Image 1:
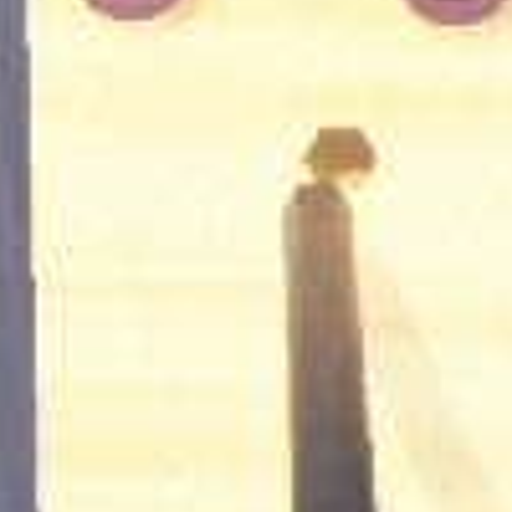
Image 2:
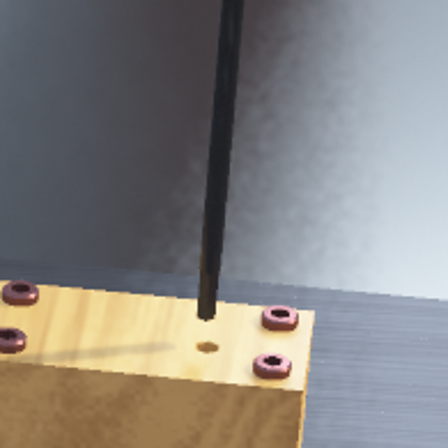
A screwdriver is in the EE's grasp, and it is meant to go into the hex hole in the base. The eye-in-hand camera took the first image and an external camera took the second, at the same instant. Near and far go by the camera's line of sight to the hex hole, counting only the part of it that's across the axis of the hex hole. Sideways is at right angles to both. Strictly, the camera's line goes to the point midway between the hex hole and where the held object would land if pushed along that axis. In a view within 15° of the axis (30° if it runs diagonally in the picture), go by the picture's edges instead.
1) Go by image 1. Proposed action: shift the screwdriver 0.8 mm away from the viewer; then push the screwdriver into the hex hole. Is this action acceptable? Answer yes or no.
No. That move goes the wrong way. Tilt the screwdriver's rear end 8 degrees to the left and 4 degrees away from the viewer, pivoting on its tip. Twist it 3 degrees clockwise, as seen from its rear end. Shift the screwdriver 0.8 mm toward the viewer. Then slide it straight in.
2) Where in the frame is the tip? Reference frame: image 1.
x=316, y=207
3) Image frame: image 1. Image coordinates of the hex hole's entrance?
x=340, y=161
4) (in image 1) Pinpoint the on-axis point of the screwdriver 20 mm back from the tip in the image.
x=324, y=343
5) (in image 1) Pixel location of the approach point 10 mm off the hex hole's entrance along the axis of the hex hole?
x=312, y=224
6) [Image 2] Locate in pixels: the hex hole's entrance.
x=207, y=346
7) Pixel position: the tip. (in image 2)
x=205, y=316
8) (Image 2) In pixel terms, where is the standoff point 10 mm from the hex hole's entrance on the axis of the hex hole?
x=211, y=294
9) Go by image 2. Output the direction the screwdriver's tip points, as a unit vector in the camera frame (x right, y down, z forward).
[0.03, 0.75, 0.66]
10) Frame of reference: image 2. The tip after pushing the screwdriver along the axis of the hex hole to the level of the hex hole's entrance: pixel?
x=203, y=345
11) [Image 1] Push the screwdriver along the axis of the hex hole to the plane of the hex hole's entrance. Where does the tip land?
x=332, y=173
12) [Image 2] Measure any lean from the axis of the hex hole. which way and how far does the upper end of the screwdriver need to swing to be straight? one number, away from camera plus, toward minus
+10°
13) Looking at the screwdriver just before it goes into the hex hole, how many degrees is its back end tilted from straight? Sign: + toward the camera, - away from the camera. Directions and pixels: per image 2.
+10°
